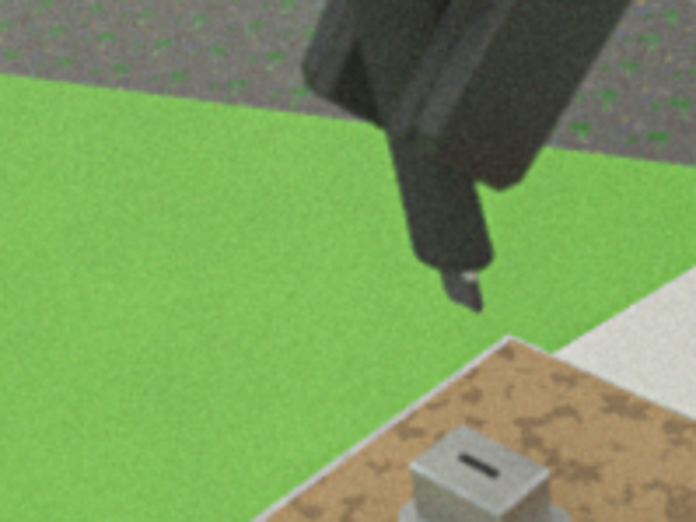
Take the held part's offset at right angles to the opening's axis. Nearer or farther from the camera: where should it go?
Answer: nearer
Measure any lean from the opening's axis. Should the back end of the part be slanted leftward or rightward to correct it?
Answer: It should be slanted rightward.
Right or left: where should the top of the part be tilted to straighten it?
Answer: right
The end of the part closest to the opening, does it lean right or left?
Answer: It leans right.
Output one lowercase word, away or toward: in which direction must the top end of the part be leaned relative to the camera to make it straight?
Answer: away
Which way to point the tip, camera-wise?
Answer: Toward the camera.
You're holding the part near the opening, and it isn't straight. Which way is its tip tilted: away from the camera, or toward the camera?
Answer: away
